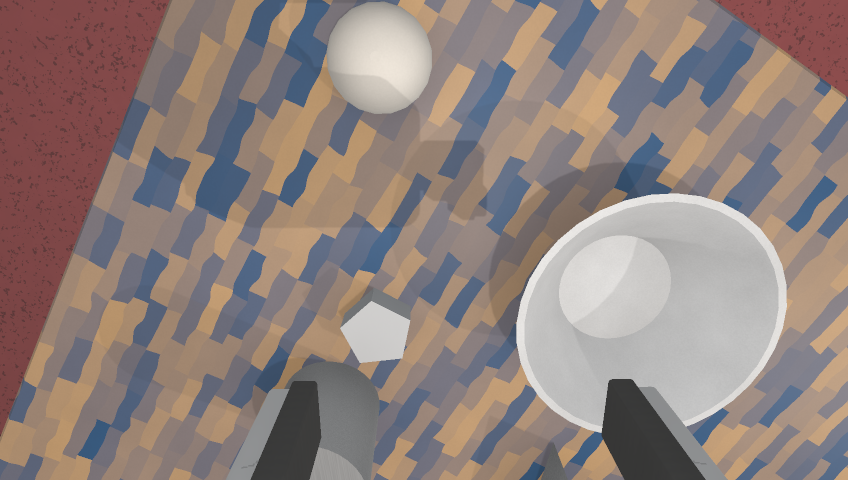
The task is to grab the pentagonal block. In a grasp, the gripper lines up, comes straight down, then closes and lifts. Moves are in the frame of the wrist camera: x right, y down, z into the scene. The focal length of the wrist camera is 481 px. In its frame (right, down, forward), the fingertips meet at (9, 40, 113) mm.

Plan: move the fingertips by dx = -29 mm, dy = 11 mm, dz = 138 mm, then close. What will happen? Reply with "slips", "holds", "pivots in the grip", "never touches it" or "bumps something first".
holds

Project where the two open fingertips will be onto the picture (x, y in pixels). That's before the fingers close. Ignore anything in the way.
(322, 336) and (450, 335)

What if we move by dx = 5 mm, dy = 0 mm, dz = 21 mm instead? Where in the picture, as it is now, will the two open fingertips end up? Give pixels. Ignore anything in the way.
(352, 382) and (592, 381)

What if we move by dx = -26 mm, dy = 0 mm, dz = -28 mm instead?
(138, 466) and (518, 463)

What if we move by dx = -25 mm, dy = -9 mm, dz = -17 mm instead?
(176, 395) and (511, 393)

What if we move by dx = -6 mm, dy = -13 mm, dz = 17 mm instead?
(312, 337) and (559, 336)

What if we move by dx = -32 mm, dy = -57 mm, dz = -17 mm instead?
(141, 153) and (476, 153)
